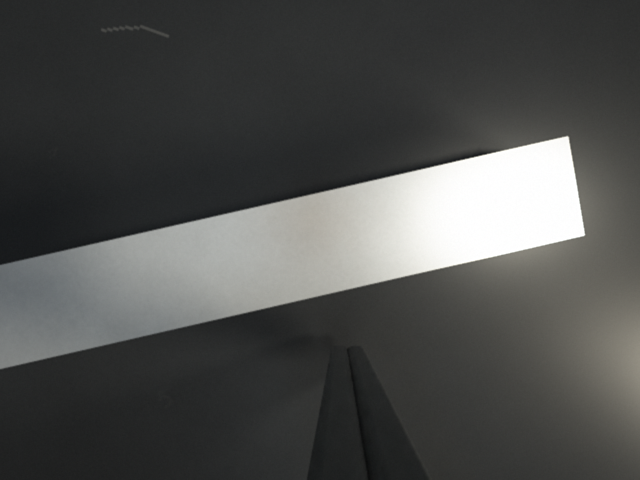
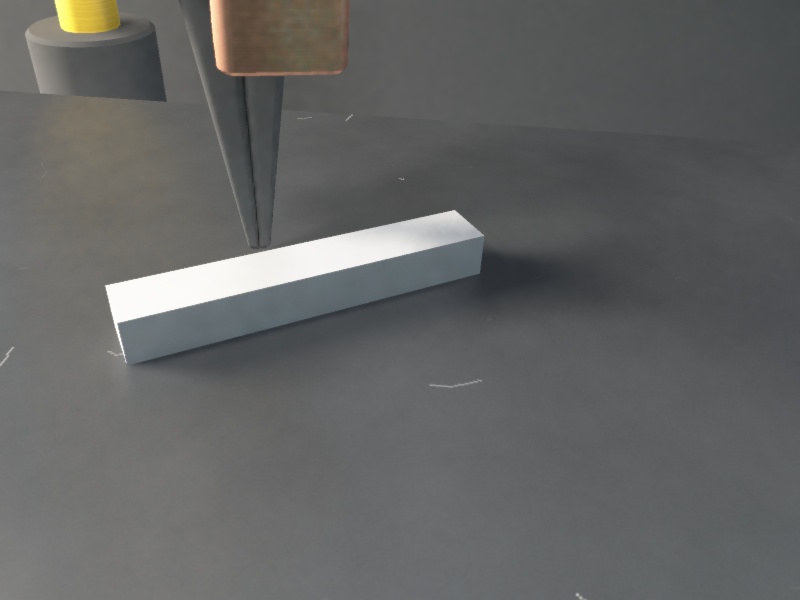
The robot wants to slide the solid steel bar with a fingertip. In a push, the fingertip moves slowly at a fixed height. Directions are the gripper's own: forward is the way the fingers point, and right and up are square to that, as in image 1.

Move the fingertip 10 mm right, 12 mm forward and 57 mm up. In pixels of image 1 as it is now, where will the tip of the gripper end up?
(386, 151)

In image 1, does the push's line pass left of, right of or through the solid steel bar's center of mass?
Right of it

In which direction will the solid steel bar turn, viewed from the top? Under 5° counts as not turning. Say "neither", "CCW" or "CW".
CCW

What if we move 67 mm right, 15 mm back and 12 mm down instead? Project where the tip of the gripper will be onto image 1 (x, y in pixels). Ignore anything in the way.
(616, 442)
